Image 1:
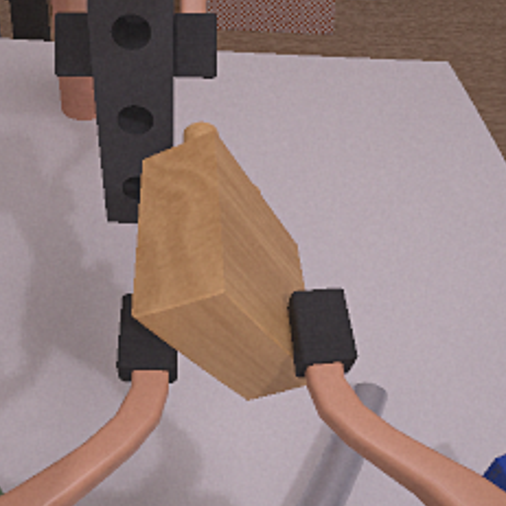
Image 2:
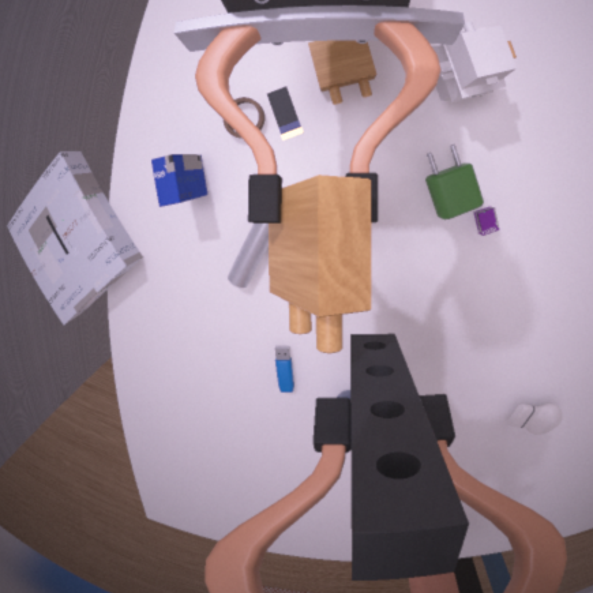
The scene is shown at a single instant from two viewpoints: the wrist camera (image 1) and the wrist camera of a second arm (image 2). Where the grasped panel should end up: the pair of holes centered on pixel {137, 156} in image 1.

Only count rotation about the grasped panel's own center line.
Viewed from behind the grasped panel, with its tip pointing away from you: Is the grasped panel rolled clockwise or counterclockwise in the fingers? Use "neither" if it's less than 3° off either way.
Counterclockwise

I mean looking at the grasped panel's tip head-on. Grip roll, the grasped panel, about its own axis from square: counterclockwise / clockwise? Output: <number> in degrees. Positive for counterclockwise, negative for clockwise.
-29.7

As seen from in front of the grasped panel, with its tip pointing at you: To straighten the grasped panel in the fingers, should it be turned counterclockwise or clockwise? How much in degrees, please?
29.7° counterclockwise
